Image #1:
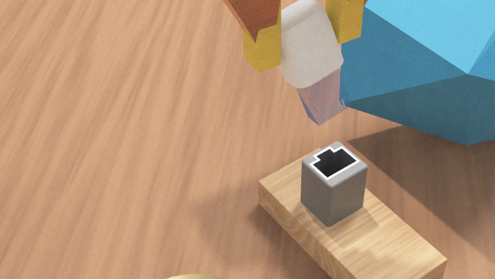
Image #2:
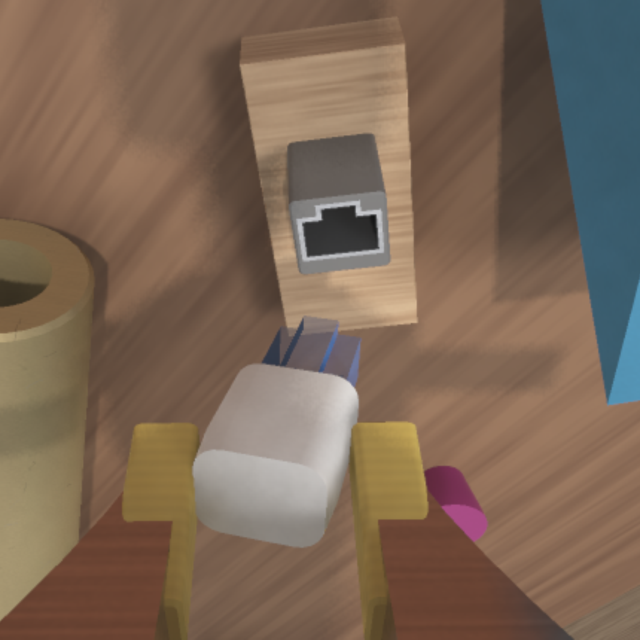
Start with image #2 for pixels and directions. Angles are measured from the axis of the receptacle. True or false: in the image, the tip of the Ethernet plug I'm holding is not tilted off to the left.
True

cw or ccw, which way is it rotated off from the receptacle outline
cw

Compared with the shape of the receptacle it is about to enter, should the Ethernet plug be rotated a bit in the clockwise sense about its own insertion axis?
No

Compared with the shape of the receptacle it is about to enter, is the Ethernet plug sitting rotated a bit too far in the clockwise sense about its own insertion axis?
Yes

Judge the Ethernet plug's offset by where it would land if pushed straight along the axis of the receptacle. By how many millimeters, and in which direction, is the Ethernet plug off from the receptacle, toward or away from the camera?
2 mm away from the camera

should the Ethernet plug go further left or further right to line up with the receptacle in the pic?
further right

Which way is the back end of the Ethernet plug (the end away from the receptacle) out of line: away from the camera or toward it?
Toward it
